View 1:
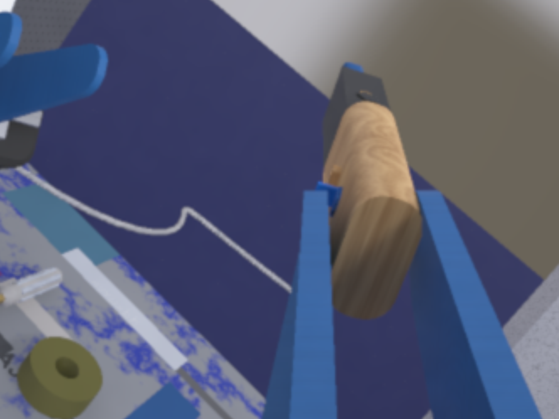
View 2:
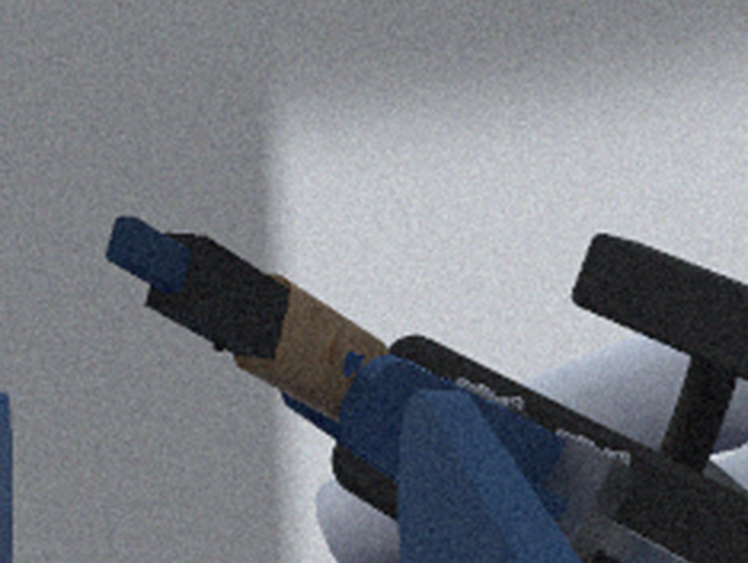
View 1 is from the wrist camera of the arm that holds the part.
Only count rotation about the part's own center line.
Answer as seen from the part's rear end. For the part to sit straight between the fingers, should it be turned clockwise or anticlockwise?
Anticlockwise
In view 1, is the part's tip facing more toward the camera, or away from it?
Away
